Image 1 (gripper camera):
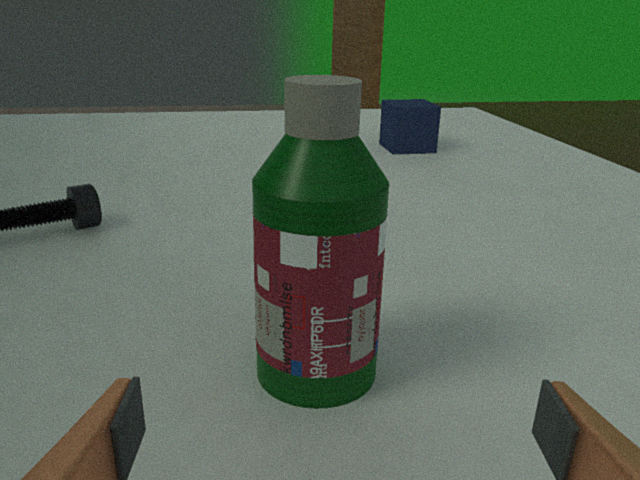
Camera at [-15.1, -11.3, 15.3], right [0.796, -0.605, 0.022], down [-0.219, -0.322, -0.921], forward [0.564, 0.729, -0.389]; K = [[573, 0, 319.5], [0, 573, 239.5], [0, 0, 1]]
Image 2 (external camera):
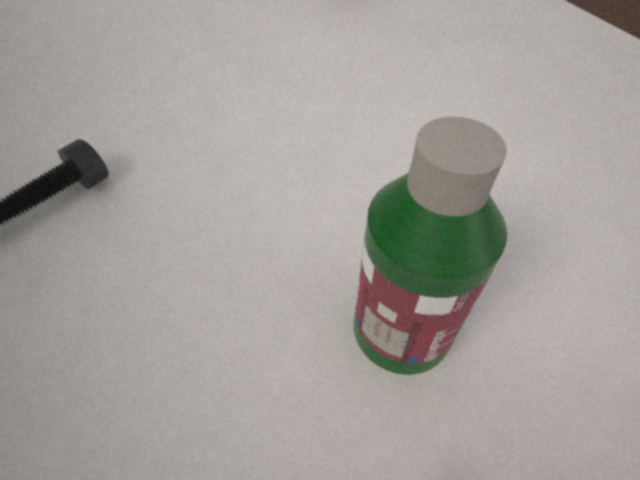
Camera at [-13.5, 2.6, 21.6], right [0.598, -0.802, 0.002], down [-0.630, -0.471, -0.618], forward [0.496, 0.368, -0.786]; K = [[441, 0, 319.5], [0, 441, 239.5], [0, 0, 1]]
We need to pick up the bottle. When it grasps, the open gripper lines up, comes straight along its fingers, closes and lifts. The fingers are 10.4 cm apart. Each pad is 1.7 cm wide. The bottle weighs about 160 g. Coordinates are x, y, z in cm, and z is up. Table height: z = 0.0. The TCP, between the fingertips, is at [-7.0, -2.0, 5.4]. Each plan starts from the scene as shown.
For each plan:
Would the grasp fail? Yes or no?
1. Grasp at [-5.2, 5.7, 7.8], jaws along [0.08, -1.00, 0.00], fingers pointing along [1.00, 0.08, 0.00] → Yes
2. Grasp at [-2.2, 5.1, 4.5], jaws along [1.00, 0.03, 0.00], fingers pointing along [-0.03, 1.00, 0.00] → No
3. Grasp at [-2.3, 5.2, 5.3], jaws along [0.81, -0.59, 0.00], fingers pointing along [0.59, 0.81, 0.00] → No
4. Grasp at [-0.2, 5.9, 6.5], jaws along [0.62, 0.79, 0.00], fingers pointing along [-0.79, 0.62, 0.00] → Yes
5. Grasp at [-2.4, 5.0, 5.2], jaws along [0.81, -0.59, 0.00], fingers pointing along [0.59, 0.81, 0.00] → No
